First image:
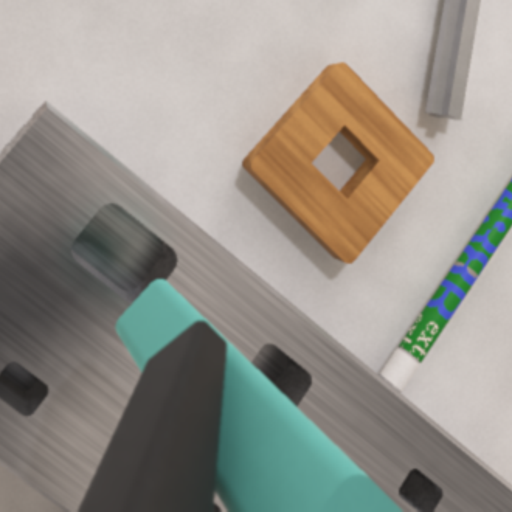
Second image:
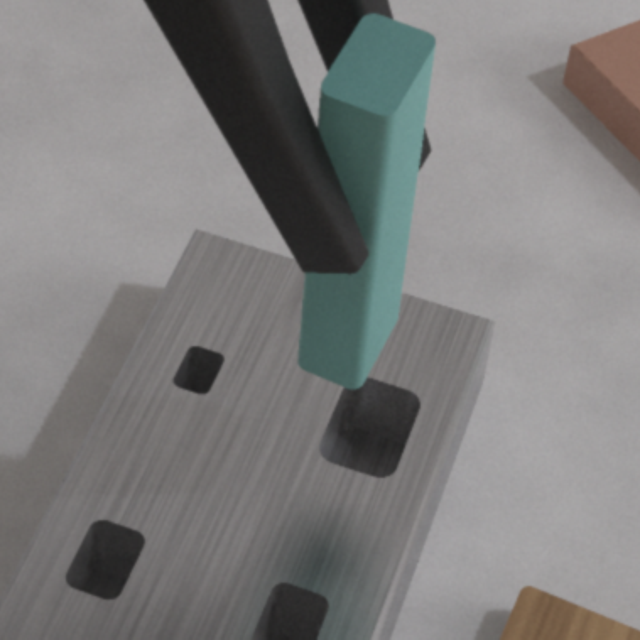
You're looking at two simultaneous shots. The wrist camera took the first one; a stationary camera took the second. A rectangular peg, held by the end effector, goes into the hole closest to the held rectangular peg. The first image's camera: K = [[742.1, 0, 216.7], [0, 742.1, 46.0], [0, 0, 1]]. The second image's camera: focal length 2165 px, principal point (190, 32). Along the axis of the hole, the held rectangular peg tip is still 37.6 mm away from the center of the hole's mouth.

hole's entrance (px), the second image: (370, 425)

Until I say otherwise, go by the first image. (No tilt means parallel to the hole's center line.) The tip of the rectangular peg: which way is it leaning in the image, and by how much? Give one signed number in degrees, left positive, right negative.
3.7°

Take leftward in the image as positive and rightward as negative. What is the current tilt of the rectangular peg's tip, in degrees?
3.7°

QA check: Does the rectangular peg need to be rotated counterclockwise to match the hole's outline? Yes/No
Yes

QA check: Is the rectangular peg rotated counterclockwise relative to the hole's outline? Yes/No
No
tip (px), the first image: (171, 335)
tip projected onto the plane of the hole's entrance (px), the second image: (332, 452)
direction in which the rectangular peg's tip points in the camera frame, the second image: [-0.01, 0.70, 0.72]
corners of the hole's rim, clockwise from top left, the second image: (350, 371), (425, 395), (391, 482), (313, 457)
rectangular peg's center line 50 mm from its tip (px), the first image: (262, 445)
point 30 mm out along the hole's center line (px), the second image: (384, 336)

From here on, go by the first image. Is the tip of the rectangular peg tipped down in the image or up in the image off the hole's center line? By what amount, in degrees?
up, 2.9°

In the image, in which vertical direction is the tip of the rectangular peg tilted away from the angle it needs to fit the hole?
Up
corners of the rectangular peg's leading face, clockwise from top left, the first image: (159, 273), (229, 343), (183, 397), (110, 327)

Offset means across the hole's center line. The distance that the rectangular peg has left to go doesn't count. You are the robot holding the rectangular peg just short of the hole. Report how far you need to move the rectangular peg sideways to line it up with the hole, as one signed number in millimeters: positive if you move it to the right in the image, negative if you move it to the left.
-4 mm
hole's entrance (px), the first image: (125, 254)
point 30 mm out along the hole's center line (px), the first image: (145, 278)
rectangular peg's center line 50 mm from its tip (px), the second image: (365, 180)
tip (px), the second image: (348, 338)
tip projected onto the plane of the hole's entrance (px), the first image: (141, 295)

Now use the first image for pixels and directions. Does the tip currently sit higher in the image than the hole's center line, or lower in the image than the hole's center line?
lower

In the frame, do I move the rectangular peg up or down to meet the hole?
up

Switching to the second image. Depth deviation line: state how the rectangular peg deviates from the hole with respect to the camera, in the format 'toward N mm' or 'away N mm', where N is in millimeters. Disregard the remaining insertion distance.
toward 9 mm

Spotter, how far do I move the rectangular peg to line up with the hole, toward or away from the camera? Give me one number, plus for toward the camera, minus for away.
-9 mm
